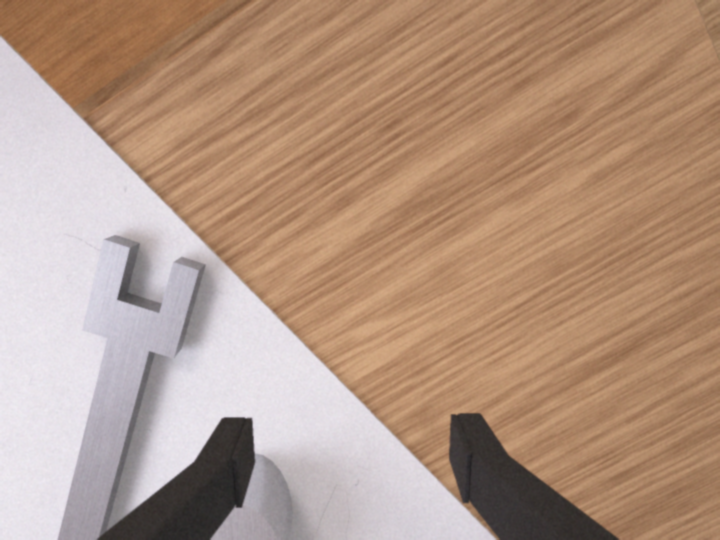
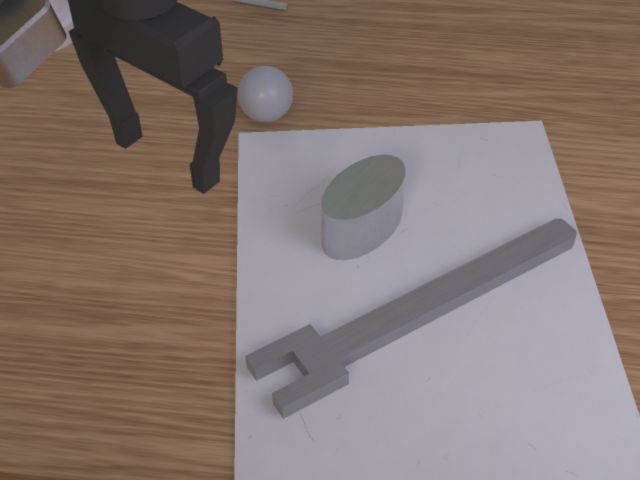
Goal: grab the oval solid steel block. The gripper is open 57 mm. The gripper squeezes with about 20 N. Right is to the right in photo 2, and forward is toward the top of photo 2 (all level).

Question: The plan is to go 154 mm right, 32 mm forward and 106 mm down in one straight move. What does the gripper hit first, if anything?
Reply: The oval solid steel block
